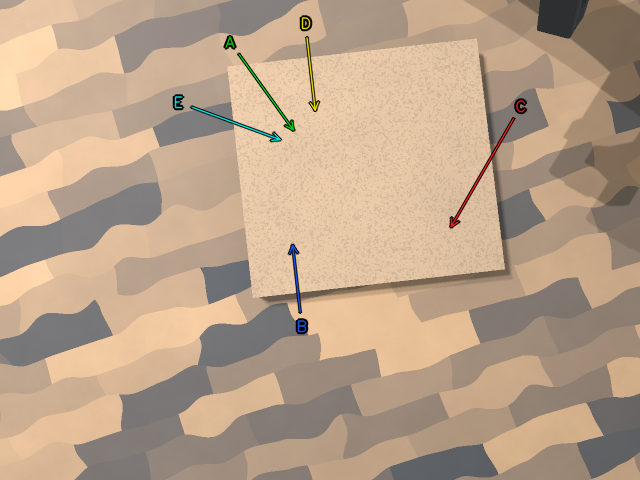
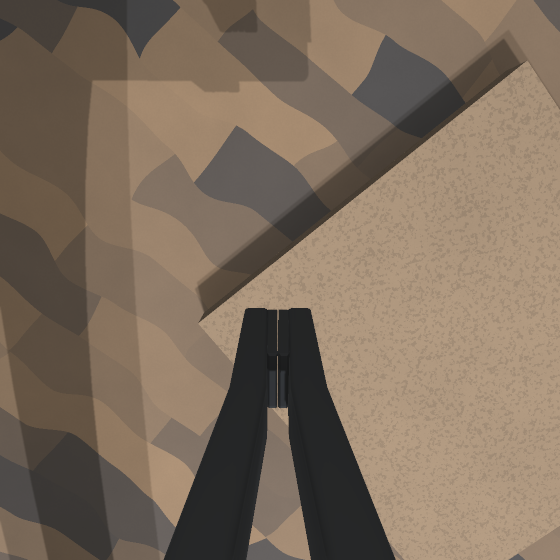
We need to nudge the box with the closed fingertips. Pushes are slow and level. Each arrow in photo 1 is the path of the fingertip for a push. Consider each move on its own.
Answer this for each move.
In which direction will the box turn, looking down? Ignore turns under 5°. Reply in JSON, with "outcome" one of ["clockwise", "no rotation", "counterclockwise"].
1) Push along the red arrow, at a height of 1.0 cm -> {"outcome": "clockwise"}
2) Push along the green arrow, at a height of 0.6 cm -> {"outcome": "counterclockwise"}
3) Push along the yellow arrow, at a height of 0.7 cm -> {"outcome": "counterclockwise"}
